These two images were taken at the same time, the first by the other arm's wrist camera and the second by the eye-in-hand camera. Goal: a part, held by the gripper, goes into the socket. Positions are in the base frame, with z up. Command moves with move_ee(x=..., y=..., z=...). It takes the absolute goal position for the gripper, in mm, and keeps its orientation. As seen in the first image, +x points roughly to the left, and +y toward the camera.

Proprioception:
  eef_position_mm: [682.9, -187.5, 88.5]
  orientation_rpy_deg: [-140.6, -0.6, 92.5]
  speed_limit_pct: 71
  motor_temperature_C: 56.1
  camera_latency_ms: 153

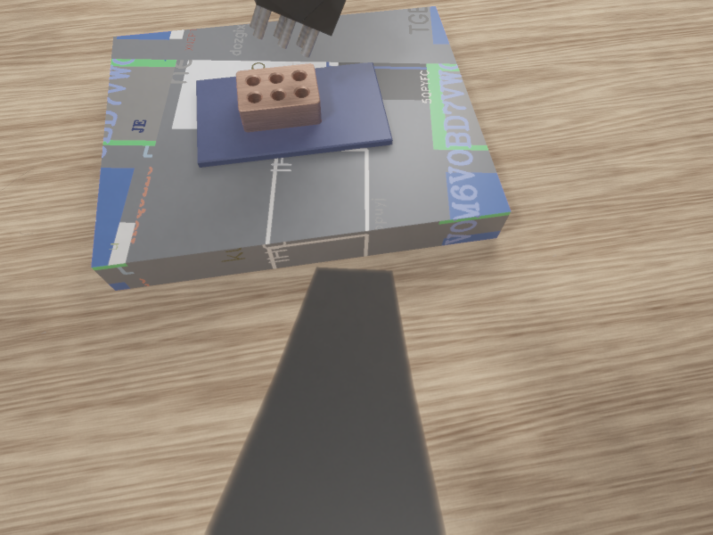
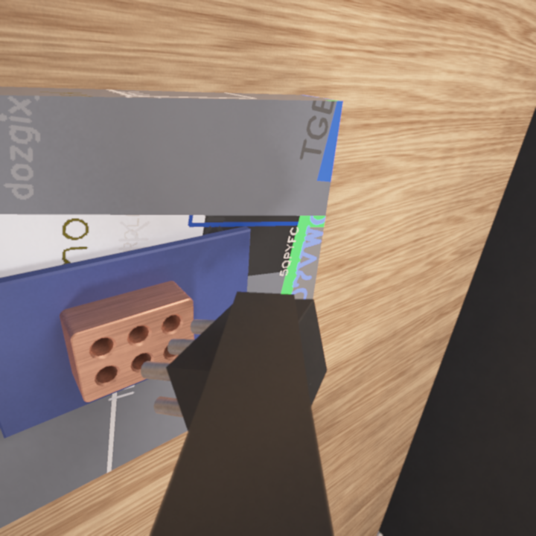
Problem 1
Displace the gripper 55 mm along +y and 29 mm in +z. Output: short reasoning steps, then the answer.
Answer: Now at [682.9, -187.5, 88.5]
Move by [0.0, 55.0, 29.0]
x: 682.9 + 0.0 = 682.9
y: -187.5 + 55.0 = -132.5
z: 88.5 + 29.0 = 117.5
Answer: move_ee(x=682.9, y=-132.5, z=117.5)
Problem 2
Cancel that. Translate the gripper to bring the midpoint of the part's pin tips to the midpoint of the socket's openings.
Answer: move_ee(x=687.5, y=-180.5, z=68.2)
